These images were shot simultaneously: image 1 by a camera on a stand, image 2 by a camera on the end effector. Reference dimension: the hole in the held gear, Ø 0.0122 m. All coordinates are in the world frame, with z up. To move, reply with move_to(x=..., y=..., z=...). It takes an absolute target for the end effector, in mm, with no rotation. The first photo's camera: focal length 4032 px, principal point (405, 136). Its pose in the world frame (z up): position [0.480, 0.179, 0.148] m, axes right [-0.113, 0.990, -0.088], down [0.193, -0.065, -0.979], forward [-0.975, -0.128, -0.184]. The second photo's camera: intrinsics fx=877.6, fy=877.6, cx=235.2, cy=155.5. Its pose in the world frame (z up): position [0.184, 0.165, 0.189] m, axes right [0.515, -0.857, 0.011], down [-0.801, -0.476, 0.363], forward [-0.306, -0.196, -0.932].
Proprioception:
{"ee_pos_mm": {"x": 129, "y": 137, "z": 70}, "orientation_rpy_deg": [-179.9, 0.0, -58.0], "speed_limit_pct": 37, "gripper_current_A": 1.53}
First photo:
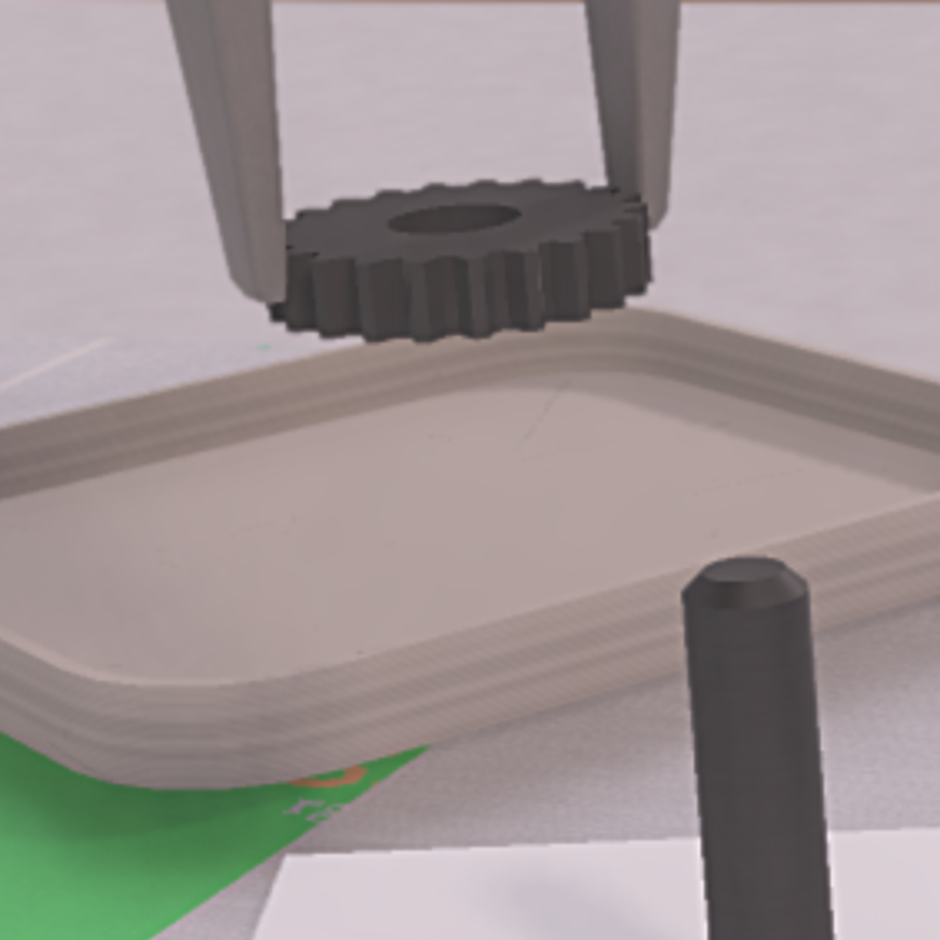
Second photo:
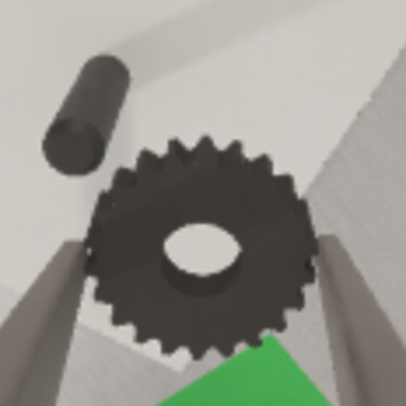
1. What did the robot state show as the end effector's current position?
{"x": 129, "y": 137, "z": 70}
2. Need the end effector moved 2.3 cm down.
move_to(x=129, y=137, z=47)
